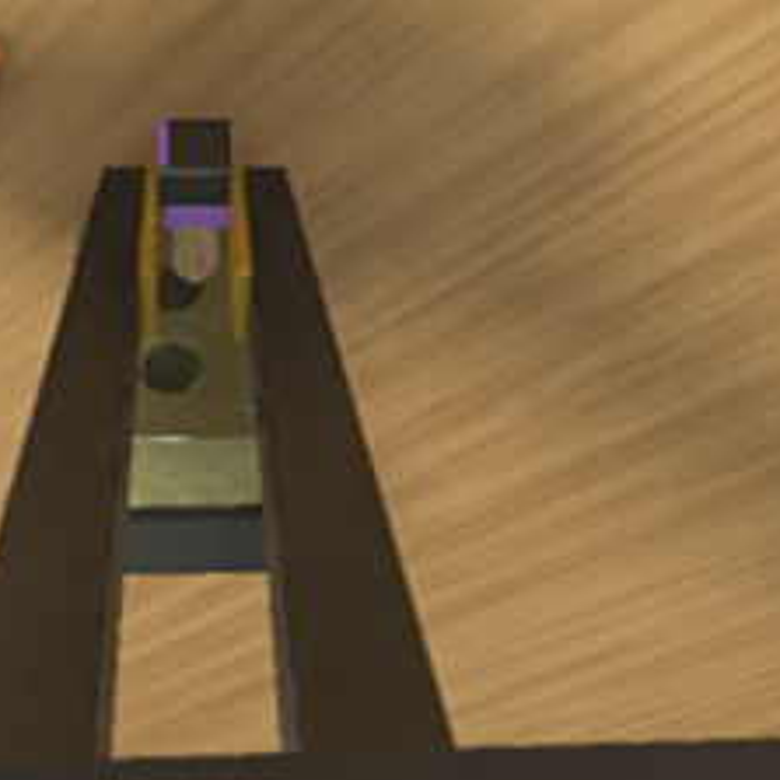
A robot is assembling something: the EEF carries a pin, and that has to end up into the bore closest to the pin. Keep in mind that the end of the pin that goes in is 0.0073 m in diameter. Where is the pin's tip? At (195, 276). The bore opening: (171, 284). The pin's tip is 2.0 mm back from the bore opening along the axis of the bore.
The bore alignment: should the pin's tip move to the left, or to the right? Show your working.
Tip at (195, 276), bore at (171, 284)
Gap along the axis ≈ 2.0 mm
Pushed straight in, it lands at (195, 284)
Its miss has a component of 23.7 px to the right
Scale that way ≈ 6.2 px/mm
Offset = 23.7 / 6.2 = 3.8 mm
=> Left
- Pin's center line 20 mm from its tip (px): (194, 197)
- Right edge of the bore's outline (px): (199, 284)
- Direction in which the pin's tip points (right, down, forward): [-0.04, 0.63, 0.77]
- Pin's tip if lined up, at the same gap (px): (171, 277)
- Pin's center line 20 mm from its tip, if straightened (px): (195, 197)
